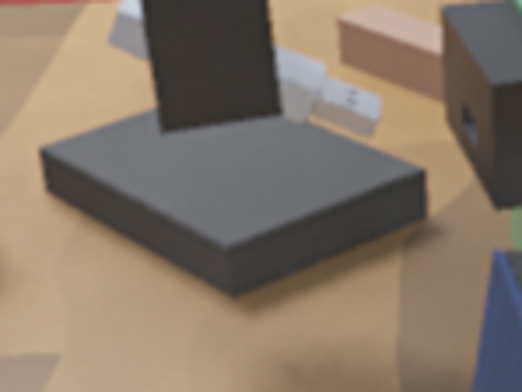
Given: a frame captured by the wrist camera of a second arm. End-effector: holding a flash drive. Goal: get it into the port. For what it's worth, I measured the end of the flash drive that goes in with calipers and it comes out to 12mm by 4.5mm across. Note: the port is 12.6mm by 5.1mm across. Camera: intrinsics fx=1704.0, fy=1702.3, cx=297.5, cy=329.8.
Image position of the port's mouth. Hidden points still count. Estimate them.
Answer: (469, 123)
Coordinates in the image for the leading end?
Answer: (376, 118)
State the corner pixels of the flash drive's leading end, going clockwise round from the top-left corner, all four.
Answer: (382, 97), (379, 119), (370, 140), (373, 118)
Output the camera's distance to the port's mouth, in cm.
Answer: 31.9 cm
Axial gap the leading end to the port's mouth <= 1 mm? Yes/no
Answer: No
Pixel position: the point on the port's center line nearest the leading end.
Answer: (379, 134)
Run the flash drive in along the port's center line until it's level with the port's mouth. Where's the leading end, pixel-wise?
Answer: (465, 107)
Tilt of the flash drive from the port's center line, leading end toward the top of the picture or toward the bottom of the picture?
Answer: Down
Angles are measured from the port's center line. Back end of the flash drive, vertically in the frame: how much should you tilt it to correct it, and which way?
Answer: 28°, down
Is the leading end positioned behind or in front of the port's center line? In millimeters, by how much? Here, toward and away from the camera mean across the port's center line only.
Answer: Unclear from this view: probably between 10.0 mm in front and 5.0 mm behind. A closer look or another angle would help.
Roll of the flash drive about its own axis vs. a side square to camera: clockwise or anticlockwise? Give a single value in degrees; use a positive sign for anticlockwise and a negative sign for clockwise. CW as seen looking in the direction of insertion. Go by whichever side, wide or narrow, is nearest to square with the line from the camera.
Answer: -19
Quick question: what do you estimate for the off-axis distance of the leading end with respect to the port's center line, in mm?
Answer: 3.6
